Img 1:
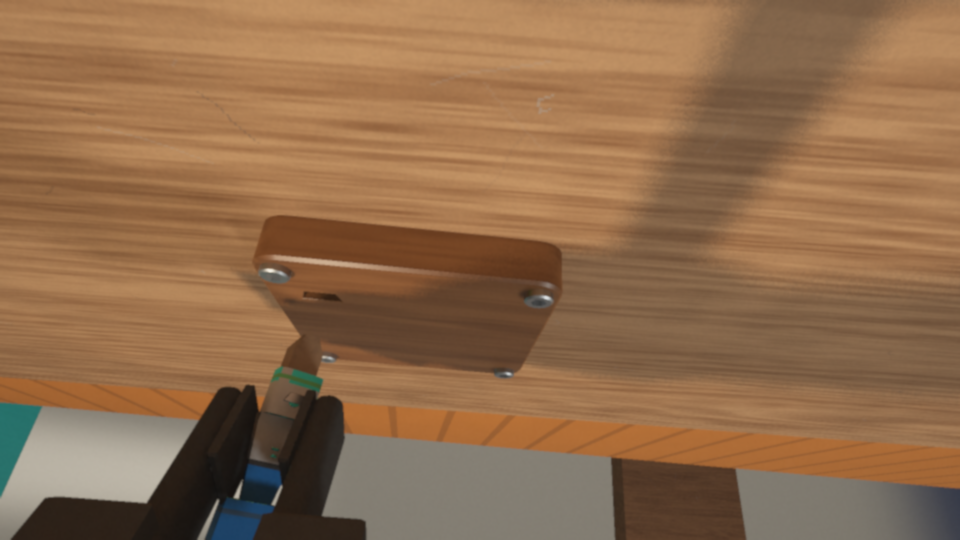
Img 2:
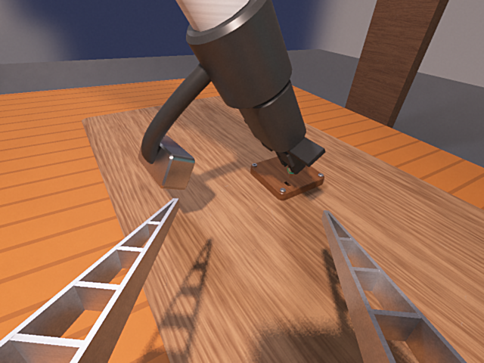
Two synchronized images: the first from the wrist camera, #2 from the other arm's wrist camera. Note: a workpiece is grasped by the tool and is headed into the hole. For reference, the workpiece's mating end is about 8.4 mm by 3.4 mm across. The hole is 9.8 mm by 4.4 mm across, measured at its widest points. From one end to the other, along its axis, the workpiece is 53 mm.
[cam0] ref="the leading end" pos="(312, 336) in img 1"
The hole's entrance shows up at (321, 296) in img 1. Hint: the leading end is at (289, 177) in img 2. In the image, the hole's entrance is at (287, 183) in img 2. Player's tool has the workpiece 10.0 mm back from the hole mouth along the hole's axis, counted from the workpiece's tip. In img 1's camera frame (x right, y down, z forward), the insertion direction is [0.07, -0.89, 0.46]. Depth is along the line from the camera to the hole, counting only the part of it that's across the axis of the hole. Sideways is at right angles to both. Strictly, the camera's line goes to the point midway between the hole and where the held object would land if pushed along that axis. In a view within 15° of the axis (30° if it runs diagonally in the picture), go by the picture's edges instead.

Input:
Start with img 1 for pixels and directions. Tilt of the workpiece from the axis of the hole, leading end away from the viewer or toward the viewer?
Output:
toward
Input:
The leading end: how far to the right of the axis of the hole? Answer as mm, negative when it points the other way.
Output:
0.1
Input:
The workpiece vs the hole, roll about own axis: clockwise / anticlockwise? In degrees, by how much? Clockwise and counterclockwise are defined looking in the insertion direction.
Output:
29.8 deg clockwise
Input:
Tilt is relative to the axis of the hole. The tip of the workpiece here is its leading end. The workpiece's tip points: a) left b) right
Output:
b
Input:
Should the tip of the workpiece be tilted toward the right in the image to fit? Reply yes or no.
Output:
no
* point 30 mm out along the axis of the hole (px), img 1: (292, 423)
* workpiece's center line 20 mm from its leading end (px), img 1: (282, 422)
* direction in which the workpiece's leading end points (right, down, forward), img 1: [0.18, -0.88, 0.45]
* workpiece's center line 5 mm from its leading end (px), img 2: (290, 173)
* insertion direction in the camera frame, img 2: [-0.04, 0.80, 0.59]
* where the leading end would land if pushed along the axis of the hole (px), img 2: (288, 183)
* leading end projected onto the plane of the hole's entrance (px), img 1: (321, 298)
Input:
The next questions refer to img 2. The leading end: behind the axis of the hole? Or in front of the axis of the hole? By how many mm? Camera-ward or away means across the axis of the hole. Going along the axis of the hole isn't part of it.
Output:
0.6 mm behind
